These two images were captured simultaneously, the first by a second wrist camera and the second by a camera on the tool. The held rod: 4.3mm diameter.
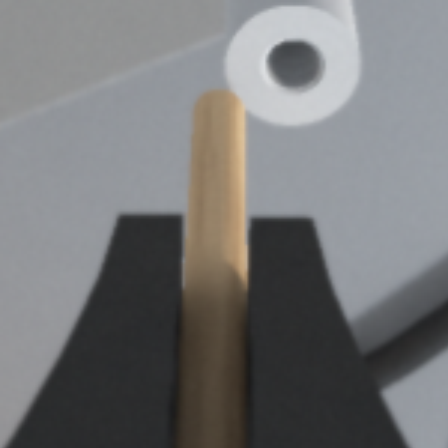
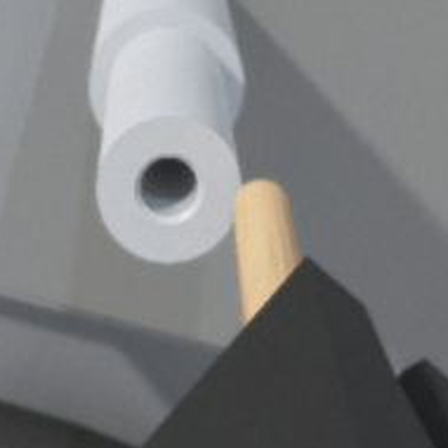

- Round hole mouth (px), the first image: [293, 66]
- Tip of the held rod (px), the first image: [219, 112]
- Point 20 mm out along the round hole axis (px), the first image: [303, 195]
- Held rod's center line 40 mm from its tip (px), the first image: [211, 408]
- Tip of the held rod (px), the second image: [261, 208]
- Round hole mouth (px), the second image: [169, 189]
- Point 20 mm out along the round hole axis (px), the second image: [171, 309]
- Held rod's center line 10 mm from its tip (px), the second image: [270, 270]
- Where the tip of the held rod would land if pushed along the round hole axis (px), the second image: [260, 202]
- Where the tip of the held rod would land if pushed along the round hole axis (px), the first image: [219, 105]

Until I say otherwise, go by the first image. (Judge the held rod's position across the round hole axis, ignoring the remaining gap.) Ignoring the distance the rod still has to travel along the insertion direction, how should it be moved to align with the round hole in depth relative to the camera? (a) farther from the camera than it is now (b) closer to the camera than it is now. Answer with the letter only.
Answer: b

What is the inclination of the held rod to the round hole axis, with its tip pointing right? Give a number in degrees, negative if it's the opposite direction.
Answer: +1

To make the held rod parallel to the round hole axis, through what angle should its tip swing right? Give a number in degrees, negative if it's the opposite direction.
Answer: -1

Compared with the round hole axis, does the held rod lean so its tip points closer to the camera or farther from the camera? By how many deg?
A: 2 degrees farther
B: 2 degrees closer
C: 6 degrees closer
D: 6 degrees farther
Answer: A

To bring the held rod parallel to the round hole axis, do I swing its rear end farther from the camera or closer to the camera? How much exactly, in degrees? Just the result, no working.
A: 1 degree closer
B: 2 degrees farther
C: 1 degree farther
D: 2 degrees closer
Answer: B

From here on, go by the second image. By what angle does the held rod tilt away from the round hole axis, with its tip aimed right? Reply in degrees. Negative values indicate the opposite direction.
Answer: +1
